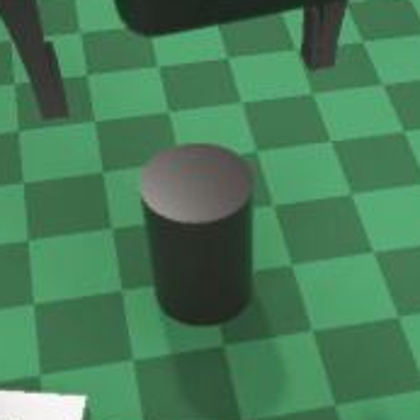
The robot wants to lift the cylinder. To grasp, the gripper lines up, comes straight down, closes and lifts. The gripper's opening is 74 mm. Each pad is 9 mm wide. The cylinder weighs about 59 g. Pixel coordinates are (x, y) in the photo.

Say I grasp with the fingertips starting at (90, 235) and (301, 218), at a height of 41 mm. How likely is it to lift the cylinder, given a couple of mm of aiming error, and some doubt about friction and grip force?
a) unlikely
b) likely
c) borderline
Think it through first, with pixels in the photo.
Way in: clear.
The fingers overlap it by 14 mm from their tips.
Width at the pads: 37 mm
Once gripped, the pads press on it about 10° from head-on.
Weight: about 59 g
Center of mass: (200, 238), 7 mm horizontally from the middle of where it's gripped
The pads can hold that.
Answer: b
